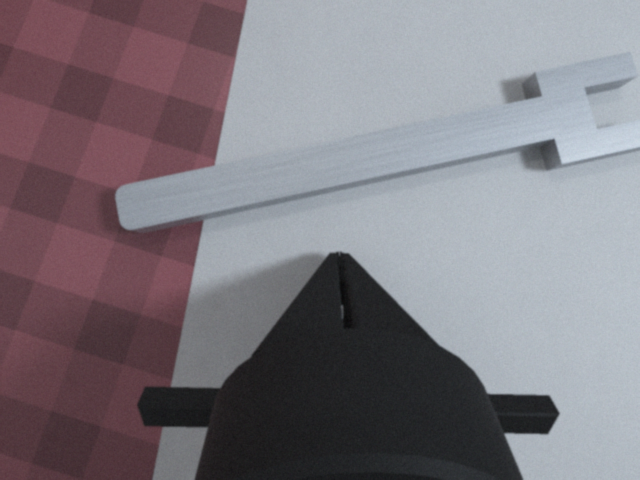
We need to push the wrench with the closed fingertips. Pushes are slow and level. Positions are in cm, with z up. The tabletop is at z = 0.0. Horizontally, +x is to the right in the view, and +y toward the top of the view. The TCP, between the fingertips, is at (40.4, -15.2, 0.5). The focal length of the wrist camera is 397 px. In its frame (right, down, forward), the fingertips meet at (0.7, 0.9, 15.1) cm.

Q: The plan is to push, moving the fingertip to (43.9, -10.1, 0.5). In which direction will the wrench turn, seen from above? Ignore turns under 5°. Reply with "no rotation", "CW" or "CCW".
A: no rotation
